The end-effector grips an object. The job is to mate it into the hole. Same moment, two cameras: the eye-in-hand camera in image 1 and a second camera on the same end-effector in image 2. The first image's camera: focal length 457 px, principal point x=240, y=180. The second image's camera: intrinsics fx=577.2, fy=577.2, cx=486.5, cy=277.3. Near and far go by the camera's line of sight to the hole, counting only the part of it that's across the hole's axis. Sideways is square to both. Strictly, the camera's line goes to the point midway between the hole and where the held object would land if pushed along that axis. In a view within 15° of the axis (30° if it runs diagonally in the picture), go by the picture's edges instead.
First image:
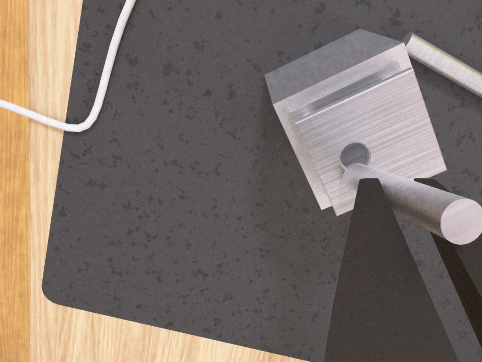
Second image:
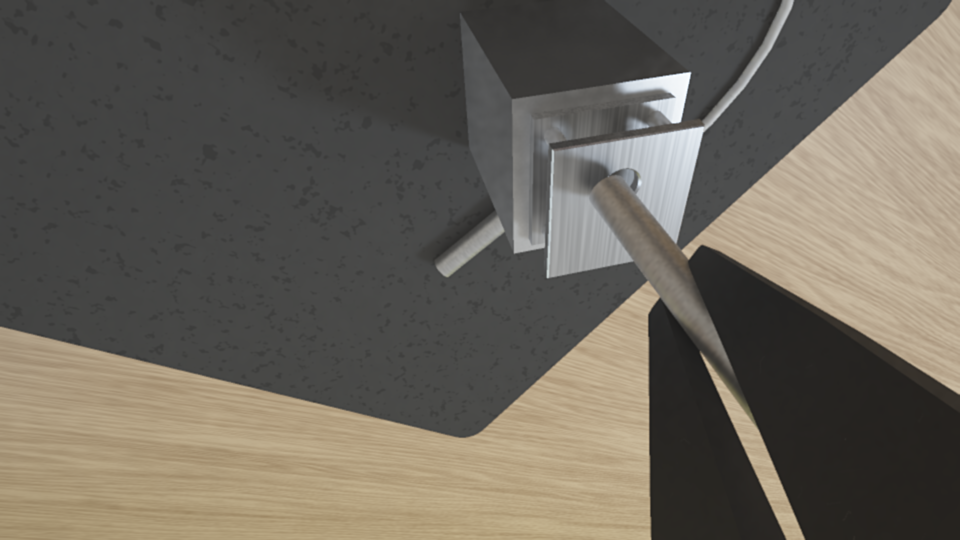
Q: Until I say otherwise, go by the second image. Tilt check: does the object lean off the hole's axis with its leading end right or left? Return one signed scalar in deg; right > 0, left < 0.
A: -2
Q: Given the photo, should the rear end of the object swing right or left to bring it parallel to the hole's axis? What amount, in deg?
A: 2 deg left
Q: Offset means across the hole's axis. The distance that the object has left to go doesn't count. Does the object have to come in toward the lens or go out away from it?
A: out
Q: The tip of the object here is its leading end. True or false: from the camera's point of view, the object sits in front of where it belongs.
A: True
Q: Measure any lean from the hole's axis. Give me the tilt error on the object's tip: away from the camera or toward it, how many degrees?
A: Toward the camera, 14°
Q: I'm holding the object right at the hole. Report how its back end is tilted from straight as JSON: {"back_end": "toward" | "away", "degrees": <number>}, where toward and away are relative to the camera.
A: {"back_end": "away", "degrees": 14}
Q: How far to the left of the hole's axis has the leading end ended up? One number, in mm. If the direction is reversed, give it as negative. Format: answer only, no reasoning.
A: 4
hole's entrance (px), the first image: x=355, y=157
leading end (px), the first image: x=356, y=177
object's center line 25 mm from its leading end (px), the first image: x=384, y=188
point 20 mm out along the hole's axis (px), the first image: x=369, y=177
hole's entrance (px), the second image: x=620, y=187
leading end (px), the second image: x=606, y=190
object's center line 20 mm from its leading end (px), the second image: x=648, y=245
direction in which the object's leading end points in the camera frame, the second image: [-0.40, -0.74, 0.54]
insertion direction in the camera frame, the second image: [-0.23, -0.66, 0.71]
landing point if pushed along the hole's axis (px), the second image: x=601, y=183
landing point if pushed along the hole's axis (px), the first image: x=354, y=173
